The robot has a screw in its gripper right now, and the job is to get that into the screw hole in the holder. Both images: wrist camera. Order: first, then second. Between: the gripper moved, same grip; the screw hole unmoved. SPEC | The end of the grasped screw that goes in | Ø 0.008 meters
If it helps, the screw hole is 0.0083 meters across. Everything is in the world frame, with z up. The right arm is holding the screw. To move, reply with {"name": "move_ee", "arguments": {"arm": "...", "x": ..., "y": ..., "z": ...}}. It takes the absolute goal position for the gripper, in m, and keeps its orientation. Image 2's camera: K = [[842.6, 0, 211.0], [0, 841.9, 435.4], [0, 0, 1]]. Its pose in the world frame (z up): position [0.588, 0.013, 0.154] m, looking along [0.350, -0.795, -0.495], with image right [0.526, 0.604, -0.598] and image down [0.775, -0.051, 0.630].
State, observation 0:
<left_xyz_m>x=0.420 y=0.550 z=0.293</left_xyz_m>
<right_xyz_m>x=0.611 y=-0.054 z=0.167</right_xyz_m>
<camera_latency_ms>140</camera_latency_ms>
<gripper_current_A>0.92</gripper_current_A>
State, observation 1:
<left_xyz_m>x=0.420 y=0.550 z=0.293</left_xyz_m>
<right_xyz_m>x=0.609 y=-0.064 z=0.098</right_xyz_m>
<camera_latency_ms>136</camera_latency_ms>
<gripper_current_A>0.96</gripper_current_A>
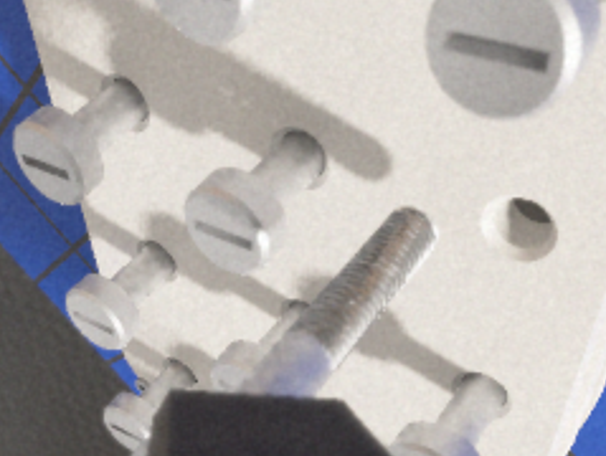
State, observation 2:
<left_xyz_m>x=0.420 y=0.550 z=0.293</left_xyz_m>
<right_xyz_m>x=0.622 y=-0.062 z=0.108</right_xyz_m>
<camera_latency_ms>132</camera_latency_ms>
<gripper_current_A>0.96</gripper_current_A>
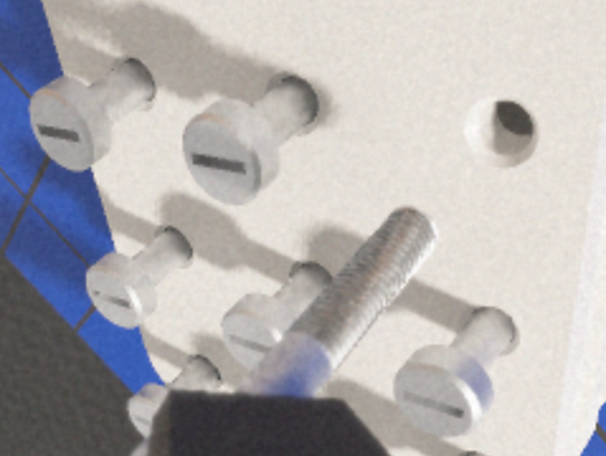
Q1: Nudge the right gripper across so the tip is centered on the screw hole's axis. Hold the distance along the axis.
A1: {"name": "move_ee", "arguments": {"arm": "right", "x": 0.618, "y": -0.055, "z": 0.108}}
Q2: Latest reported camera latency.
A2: 132 ms
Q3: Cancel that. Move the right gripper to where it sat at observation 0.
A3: {"name": "move_ee", "arguments": {"arm": "right", "x": 0.611, "y": -0.054, "z": 0.167}}
